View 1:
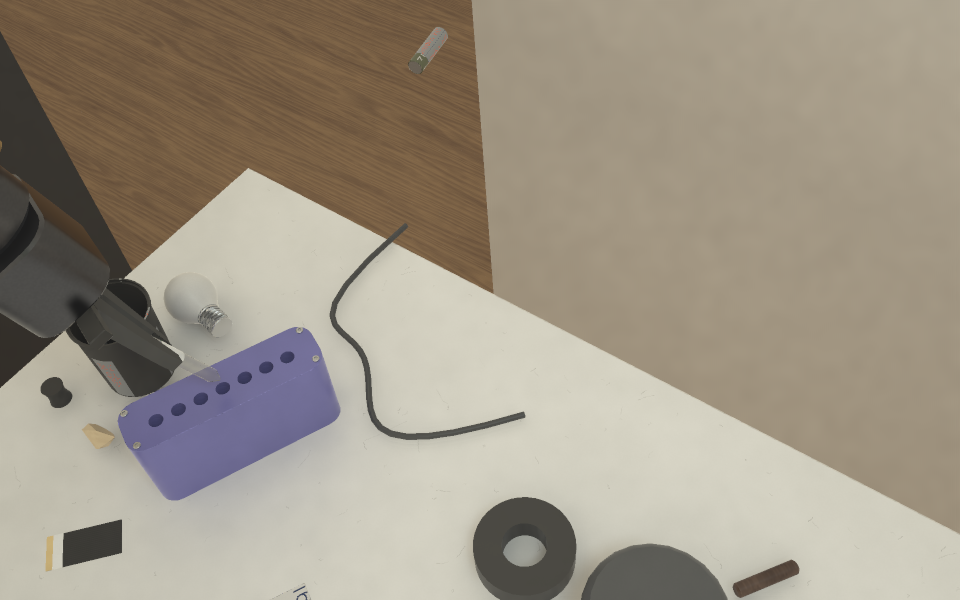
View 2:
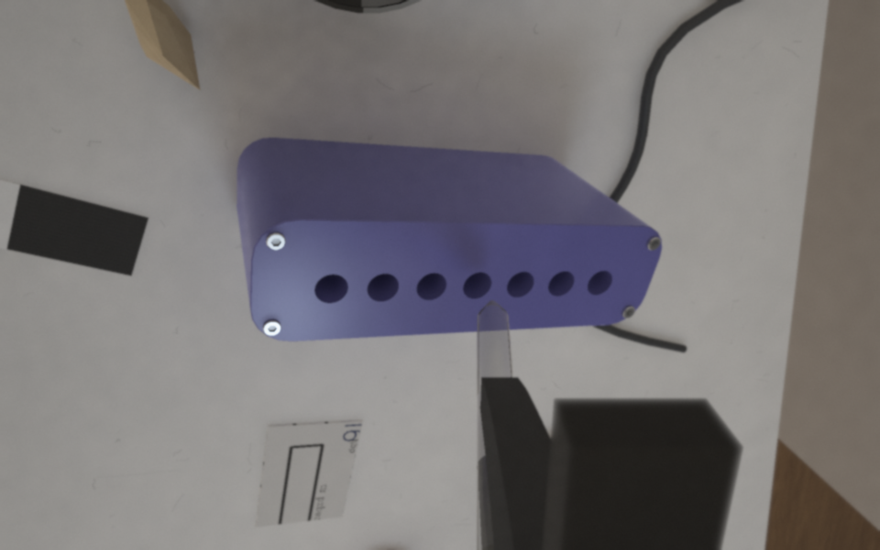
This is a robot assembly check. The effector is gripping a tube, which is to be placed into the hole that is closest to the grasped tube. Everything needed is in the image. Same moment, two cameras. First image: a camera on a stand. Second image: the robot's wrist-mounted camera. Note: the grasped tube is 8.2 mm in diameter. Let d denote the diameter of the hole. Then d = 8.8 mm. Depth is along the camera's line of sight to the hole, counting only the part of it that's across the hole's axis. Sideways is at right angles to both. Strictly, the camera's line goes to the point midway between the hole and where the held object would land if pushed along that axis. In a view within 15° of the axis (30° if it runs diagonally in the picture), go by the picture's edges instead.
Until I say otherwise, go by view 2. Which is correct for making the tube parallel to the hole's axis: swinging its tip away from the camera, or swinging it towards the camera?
Towards
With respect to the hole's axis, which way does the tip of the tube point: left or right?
Right
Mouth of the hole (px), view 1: (222, 388)
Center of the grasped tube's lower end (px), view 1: (219, 379)
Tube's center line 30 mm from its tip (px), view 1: (187, 363)
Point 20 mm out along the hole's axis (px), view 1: (213, 369)
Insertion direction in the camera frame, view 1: [0.05, 0.60, 0.80]
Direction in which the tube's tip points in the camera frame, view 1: [0.35, 0.37, 0.86]
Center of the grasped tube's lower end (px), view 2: (492, 303)
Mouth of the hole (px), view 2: (477, 285)
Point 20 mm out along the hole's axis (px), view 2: (506, 324)
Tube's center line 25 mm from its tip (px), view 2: (494, 360)
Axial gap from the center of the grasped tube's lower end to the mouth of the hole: 9.6 mm
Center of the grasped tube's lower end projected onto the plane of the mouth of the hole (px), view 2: (479, 285)
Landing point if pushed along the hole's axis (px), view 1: (223, 387)
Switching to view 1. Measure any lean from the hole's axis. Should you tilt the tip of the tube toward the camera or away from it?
toward
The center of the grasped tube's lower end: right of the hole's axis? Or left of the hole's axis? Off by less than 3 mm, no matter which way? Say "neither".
neither
